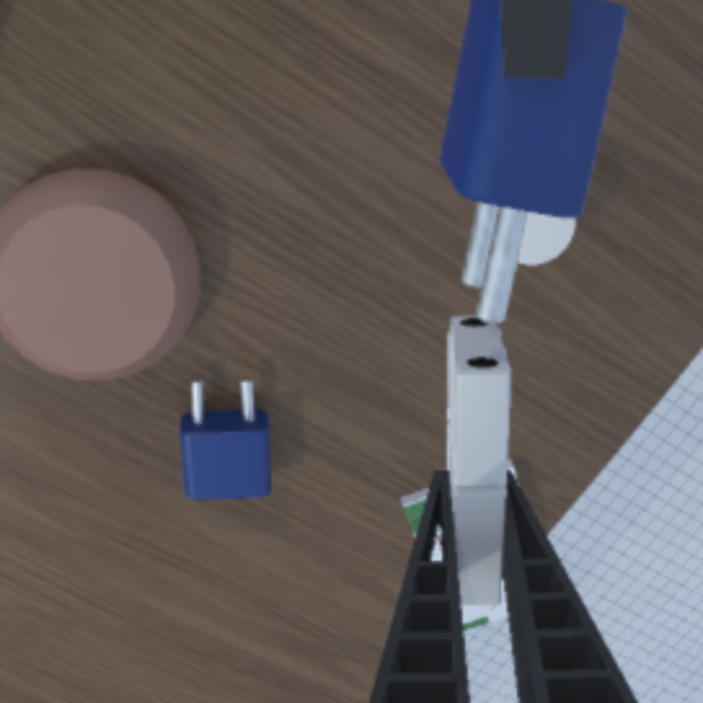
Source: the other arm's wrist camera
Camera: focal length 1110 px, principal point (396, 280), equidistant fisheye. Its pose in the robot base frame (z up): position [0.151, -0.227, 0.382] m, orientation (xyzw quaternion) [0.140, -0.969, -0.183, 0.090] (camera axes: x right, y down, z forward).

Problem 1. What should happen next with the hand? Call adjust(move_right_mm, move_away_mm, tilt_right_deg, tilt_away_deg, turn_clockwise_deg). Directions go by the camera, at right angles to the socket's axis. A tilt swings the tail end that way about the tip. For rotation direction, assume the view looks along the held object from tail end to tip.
adjust(-0.3, 4.9, -11, -2, 3)

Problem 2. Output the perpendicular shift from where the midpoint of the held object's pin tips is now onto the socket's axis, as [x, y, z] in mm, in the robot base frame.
[-0.8, 0.3, -4.8]

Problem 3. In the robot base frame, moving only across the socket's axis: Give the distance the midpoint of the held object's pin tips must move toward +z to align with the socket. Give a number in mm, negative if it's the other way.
-4.8

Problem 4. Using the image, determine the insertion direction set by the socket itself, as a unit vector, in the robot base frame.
[-0.29, 0.95, 0.10]

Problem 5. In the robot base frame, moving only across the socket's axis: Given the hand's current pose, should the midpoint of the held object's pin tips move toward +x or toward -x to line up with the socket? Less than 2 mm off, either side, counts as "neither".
neither

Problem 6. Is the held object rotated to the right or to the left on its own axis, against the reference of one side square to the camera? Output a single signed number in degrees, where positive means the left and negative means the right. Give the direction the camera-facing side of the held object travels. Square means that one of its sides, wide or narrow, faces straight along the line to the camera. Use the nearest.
-11

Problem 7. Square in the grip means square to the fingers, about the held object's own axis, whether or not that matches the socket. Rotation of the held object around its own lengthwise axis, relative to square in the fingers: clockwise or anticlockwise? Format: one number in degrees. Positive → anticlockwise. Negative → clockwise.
3
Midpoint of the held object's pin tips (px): (480, 301)
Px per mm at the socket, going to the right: 6.2
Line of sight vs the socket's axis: 70°
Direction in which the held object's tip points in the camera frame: [-0.19, 0.95, 0.25]

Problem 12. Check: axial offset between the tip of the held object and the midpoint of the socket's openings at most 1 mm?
No
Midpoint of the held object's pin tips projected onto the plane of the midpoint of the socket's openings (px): (479, 352)
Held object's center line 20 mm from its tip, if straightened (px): (483, 173)
